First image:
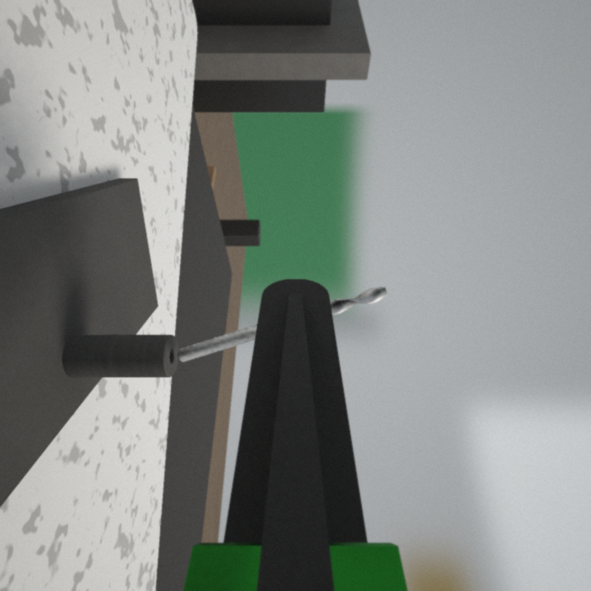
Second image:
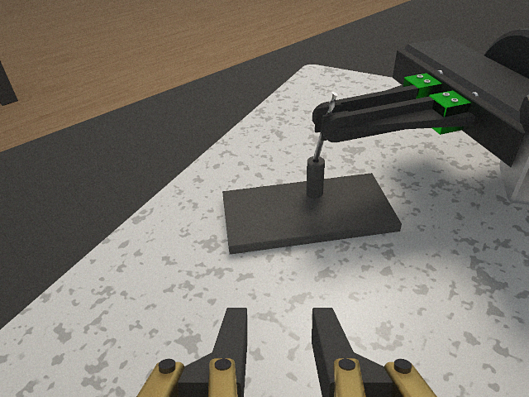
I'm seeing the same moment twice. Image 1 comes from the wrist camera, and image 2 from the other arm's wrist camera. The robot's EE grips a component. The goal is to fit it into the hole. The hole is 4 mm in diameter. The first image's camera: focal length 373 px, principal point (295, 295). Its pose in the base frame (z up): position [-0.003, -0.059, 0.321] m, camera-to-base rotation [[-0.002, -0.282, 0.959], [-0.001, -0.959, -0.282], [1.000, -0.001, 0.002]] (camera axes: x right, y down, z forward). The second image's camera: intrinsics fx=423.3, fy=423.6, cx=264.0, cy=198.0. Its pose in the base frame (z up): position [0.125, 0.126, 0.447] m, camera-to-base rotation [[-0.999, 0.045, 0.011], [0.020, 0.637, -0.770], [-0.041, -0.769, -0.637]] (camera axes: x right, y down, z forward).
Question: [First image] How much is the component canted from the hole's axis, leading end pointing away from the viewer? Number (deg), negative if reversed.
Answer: 14
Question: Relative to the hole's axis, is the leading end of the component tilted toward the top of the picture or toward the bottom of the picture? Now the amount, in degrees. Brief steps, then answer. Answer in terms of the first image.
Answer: Leading end at (180, 355)
50 mm back along its center line: (352, 301)
If it were straight, that would be at (358, 355)
The difference has a component of 50.4 px toward the top of the picture
At about 3.74 px/mm, that's 50.4 / 3.74 = 13.5 mm
Its rear end leans asin(13.5 / 50) = 16° that way, so its leading end points toward the bottom of the picture
Answer: Down, 16 degrees
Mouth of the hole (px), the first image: (172, 355)
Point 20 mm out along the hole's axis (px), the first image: (243, 355)
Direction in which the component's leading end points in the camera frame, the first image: [-0.93, 0.30, 0.19]
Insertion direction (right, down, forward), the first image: [-1.00, 0.00, 0.00]
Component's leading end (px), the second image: (316, 157)
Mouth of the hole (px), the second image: (316, 160)
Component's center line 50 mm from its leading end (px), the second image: (331, 105)
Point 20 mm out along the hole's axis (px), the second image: (317, 134)
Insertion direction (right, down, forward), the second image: [0.04, 0.77, 0.64]
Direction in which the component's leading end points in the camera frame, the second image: [-0.07, 0.50, 0.86]
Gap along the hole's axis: 2.3 mm
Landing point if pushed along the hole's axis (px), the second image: (315, 160)
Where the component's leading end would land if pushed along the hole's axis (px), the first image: (172, 355)
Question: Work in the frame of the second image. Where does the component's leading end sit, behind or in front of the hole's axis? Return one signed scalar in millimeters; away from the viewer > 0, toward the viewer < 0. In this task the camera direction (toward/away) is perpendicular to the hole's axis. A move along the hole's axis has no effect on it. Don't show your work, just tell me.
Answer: 0.0
